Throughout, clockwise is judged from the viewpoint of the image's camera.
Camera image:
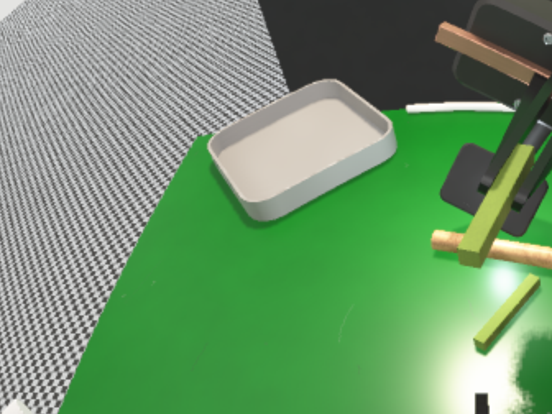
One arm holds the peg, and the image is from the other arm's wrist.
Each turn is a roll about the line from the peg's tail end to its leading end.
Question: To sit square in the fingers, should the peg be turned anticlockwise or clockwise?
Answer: Clockwise
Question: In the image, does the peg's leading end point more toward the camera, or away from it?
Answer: Toward
